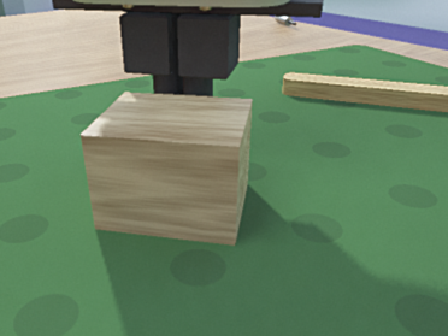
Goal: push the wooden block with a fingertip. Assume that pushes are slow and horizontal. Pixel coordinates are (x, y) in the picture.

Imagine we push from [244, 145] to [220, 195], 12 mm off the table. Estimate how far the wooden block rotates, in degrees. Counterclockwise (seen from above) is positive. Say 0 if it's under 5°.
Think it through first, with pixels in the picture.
In the picture, it goes mostly down.
The center of mass is at [175, 162]. Projected to the push's height, it's at [176, 181].
The push's line passes right of the center of mass.
Pushing down, right of the center of mass, turns it clockwise.
Answer: -28
